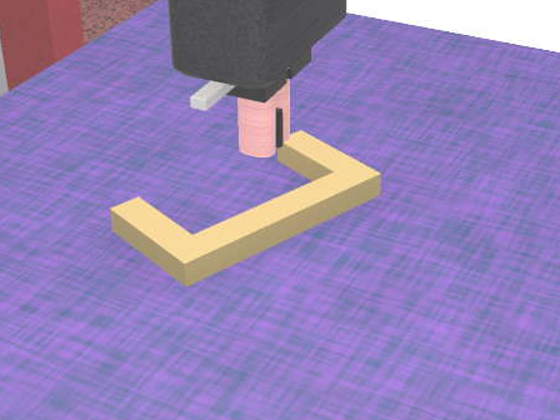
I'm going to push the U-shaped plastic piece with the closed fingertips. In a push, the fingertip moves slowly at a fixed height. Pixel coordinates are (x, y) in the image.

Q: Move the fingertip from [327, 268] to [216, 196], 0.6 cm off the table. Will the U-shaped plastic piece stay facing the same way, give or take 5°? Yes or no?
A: No
